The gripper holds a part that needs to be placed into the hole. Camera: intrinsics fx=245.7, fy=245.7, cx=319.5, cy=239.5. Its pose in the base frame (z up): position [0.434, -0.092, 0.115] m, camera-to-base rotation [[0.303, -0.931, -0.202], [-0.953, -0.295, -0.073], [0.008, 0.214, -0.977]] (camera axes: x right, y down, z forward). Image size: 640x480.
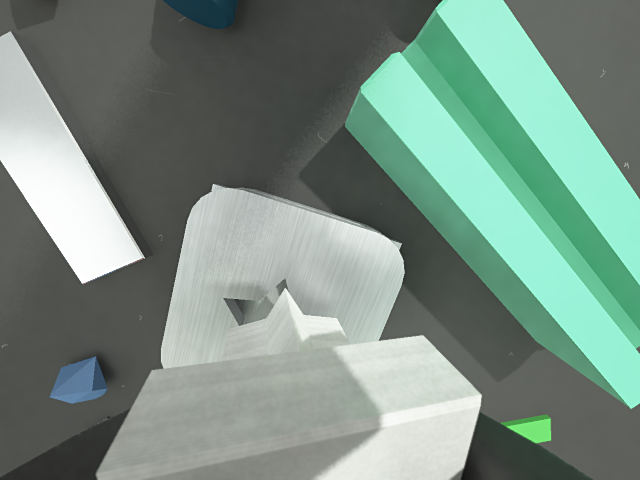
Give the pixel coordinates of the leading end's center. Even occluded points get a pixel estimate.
(285, 338)
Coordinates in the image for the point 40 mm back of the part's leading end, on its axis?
(301, 449)
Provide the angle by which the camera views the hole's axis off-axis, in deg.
33°
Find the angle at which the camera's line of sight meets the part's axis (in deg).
38°
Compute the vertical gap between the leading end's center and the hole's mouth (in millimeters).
10.8 mm
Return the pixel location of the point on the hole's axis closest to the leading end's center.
(264, 342)
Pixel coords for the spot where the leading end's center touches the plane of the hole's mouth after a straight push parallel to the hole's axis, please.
(288, 323)
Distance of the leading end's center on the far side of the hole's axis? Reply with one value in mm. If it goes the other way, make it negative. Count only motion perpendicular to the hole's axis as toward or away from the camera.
-3.9
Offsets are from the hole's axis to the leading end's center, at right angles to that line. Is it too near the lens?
Yes
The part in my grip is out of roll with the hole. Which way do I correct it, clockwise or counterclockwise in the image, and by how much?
Clockwise, by 16°.
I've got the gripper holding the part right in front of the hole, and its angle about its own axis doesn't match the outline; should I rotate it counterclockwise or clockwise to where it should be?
Rotate it 16° clockwise.
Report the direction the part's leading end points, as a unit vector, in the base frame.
[-0.01, 0.23, -0.97]
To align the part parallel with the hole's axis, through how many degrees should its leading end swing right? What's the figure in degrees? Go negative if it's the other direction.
13
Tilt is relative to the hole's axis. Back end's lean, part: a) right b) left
a
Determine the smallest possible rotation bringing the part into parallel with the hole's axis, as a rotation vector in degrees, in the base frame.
[-13, -1, 0]
